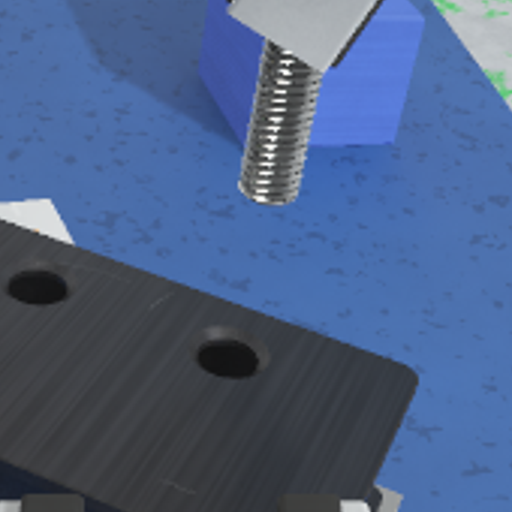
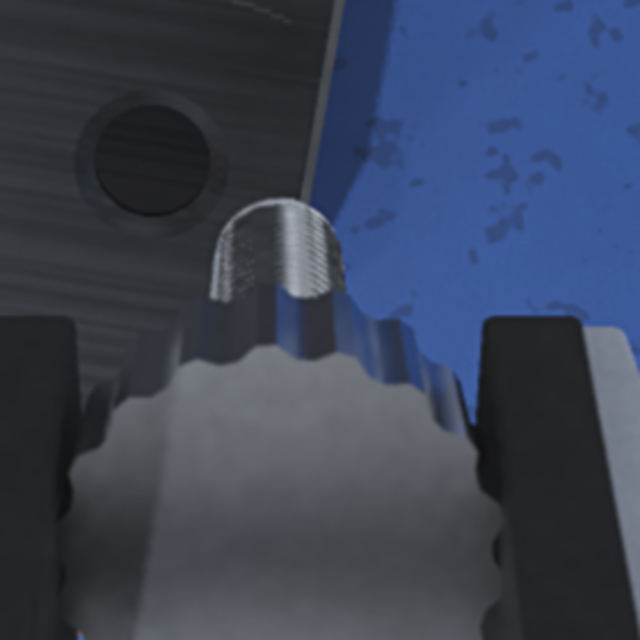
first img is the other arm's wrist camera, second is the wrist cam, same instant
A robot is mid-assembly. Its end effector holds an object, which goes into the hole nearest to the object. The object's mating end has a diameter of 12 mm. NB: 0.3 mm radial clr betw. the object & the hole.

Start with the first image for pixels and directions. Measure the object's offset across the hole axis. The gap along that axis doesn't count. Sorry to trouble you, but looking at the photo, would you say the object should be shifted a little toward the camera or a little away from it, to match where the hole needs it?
toward

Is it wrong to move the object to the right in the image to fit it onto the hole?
Yes
